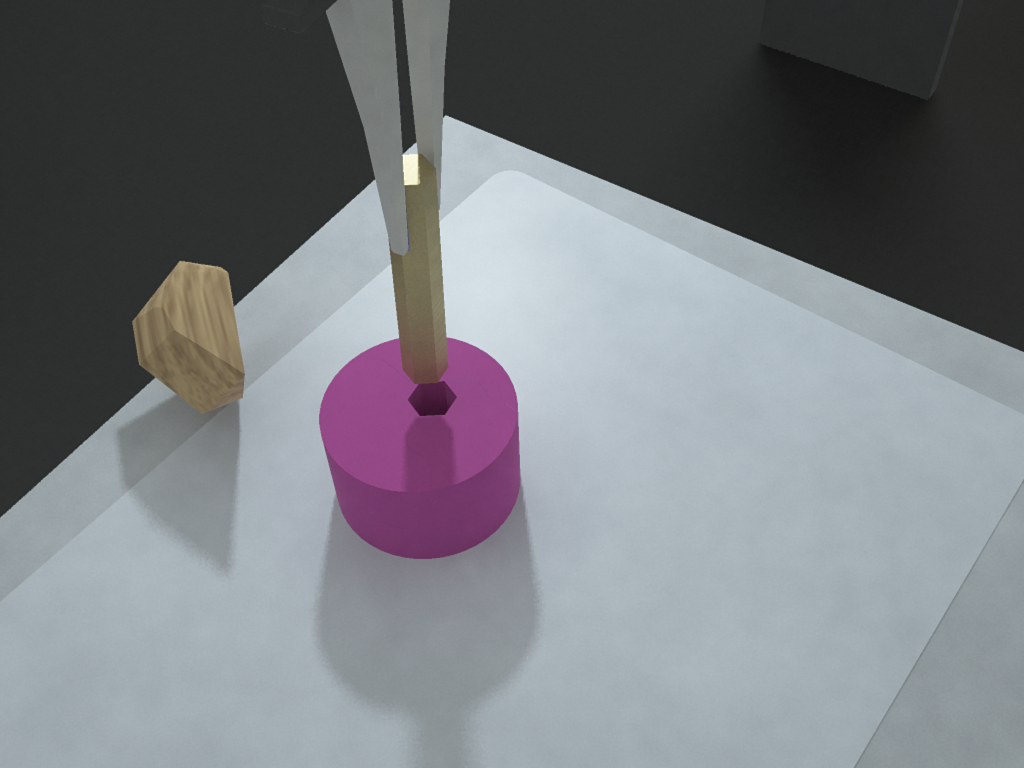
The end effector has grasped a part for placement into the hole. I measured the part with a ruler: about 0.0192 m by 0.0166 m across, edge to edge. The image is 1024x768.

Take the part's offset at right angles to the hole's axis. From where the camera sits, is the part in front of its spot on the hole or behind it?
behind
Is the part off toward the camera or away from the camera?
away from the camera
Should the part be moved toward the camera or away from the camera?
toward the camera
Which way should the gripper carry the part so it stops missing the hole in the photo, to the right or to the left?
It should carry it to the right.
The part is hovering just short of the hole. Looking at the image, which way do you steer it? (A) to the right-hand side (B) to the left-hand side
A
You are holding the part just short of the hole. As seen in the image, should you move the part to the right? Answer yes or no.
Yes
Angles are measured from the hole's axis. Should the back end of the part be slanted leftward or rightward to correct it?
It should be slanted leftward.
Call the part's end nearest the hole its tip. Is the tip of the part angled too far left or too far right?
Too far left
